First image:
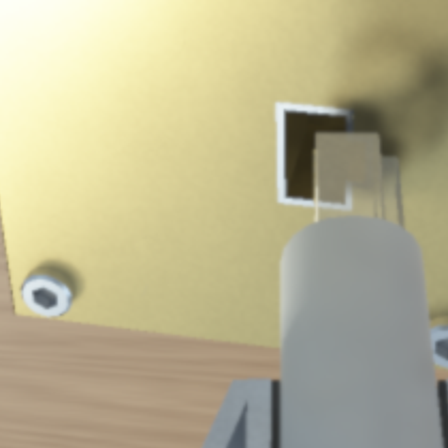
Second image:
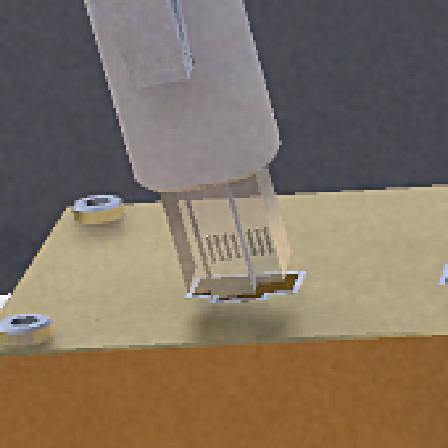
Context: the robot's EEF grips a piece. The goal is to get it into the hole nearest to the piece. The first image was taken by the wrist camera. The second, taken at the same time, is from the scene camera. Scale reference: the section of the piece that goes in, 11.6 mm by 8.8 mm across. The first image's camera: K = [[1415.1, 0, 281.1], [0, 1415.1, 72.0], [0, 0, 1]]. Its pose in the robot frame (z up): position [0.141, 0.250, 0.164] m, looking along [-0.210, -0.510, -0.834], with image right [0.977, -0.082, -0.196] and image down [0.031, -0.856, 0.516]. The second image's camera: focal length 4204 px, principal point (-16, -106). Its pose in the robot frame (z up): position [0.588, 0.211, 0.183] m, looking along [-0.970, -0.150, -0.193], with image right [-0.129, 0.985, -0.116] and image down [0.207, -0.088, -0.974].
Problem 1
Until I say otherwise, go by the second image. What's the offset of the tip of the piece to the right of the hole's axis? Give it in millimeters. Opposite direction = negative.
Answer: -0.5

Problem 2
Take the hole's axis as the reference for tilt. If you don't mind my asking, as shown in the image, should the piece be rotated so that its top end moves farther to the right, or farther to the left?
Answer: Its top end should move 8° farther to the right.

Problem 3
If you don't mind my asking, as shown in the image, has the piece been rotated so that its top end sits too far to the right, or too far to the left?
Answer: Its top end sits 8° too far to the left.

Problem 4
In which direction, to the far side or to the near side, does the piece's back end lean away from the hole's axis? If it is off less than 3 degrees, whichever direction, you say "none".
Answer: near side

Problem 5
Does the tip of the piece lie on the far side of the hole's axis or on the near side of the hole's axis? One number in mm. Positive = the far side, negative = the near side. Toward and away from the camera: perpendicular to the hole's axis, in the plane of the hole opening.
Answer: -3.7

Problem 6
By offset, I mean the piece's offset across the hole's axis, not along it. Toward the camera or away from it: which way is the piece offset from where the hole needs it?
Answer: Toward

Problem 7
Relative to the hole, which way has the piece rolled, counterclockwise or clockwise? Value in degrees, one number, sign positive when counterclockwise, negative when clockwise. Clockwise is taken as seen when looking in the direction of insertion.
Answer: -1

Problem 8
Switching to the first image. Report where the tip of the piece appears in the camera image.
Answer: (345, 172)

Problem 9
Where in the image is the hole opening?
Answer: (314, 157)

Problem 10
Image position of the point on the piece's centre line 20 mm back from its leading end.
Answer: (352, 312)

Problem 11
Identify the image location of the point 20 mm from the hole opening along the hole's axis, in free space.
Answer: (278, 273)

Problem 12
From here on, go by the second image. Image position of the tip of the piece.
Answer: (240, 275)

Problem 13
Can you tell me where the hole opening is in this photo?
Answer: (245, 285)

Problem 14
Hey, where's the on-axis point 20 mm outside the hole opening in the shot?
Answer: (228, 121)

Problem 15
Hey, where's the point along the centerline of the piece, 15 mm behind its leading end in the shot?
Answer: (209, 162)

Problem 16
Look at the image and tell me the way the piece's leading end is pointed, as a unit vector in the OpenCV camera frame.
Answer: [0.26, 0.90, 0.35]

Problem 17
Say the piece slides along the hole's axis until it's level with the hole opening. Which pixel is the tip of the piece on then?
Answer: (242, 294)

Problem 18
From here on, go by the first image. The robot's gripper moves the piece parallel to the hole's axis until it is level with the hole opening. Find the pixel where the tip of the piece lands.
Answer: (349, 159)

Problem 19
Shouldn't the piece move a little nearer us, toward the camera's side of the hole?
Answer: No

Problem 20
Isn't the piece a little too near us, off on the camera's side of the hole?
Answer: Yes

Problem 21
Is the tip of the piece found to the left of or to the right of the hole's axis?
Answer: right

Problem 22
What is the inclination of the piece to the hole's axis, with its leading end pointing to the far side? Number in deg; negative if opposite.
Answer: -4

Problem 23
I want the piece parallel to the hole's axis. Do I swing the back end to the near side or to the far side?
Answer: near side
